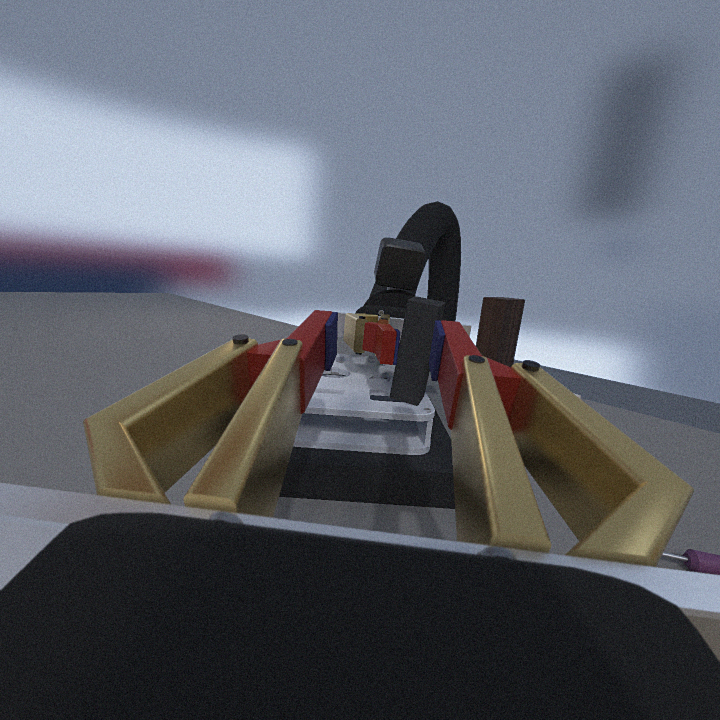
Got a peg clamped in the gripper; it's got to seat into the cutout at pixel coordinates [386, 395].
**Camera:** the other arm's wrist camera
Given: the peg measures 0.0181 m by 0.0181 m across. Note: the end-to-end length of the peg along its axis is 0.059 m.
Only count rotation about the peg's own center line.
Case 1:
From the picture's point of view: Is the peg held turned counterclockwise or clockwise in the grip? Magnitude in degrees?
Clockwise, 22 deg

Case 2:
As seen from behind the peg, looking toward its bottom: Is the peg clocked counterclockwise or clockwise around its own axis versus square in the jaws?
Clockwise

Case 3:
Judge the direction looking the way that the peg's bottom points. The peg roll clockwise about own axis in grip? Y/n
Yes
